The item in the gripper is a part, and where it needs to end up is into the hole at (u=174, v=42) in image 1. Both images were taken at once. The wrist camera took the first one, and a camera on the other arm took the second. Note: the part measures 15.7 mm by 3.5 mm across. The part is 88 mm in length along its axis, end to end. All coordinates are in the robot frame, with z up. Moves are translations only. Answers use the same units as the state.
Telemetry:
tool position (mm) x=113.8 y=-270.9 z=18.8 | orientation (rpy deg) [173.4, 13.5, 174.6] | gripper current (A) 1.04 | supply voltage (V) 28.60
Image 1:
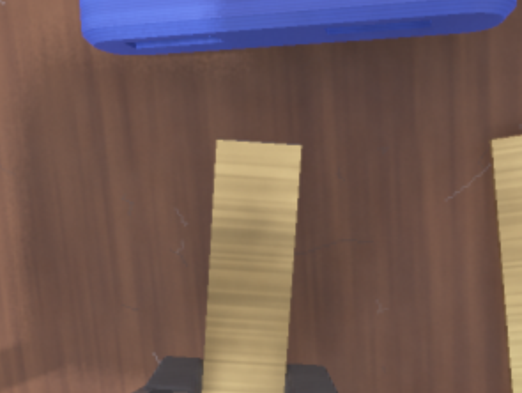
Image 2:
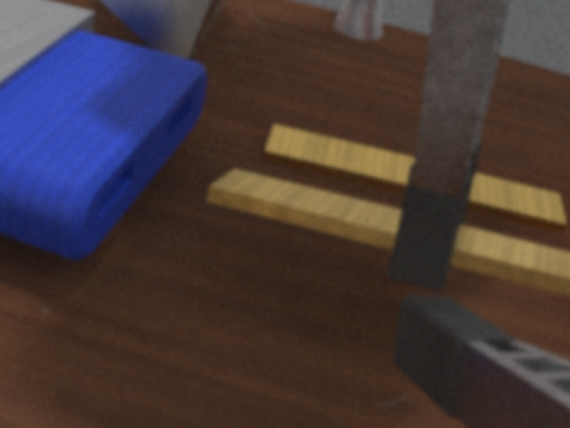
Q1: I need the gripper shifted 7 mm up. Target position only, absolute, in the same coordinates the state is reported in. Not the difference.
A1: x=113.8 y=-270.9 z=25.8
